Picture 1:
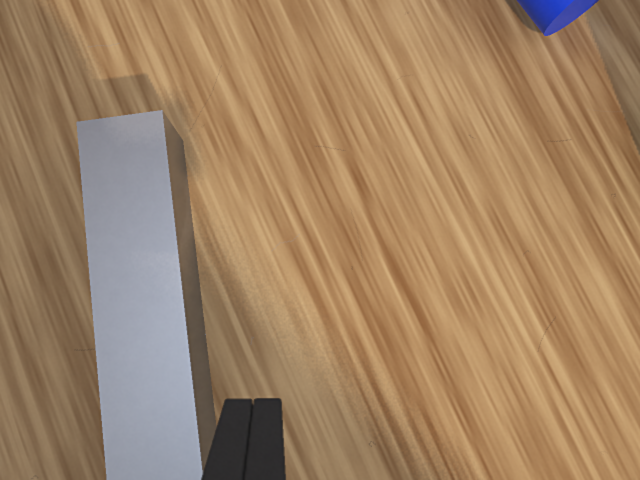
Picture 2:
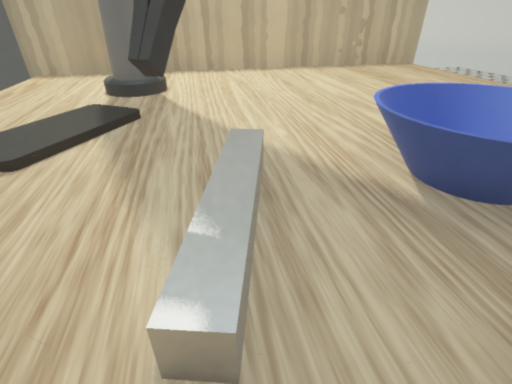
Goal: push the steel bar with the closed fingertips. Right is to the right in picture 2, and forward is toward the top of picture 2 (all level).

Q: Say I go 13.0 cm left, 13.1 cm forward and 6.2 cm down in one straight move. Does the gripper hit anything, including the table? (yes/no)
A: no
